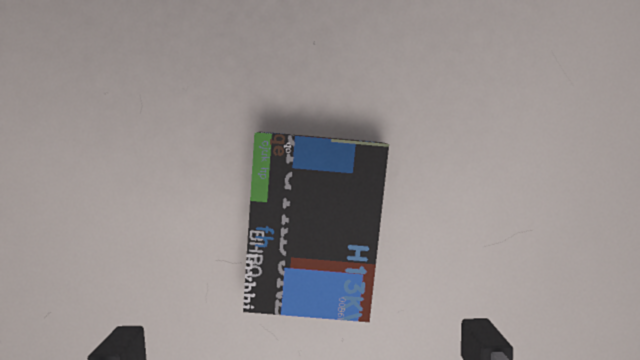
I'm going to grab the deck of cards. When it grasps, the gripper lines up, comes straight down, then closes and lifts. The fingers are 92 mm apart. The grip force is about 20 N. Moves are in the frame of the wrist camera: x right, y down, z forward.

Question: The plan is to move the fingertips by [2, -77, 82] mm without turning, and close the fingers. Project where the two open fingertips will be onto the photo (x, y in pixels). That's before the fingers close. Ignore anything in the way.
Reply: [221, 121] and [407, 117]

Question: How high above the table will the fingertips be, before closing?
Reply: 12 mm

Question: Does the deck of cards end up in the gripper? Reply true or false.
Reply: false

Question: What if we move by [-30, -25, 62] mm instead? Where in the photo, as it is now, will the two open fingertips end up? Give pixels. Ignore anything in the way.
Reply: [138, 232] and [345, 227]

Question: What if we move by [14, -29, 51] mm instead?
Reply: [231, 225] and [452, 220]

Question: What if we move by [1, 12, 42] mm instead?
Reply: [194, 332] and [427, 327]

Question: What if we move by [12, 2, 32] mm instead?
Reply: [215, 315] and [464, 309]

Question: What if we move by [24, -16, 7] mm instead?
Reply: [234, 283] and [531, 277]

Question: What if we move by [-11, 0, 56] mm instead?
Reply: [176, 292] and [391, 287]
